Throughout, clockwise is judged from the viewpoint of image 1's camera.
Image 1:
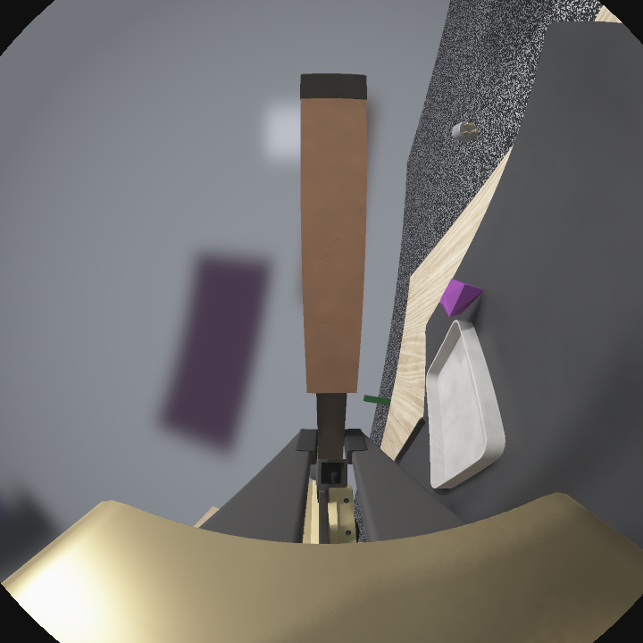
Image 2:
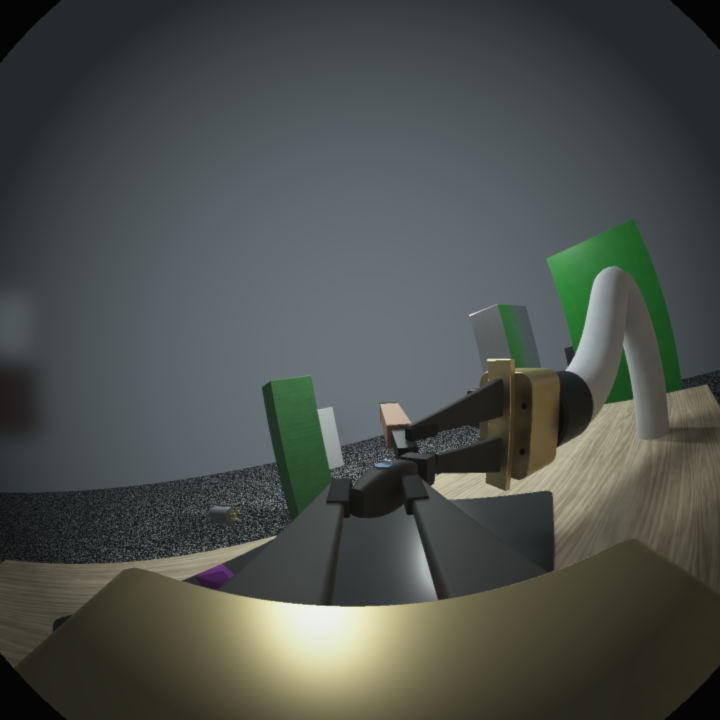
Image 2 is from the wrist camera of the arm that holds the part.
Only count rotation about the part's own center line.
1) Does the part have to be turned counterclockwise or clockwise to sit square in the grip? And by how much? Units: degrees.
clockwise, 2.8 degrees
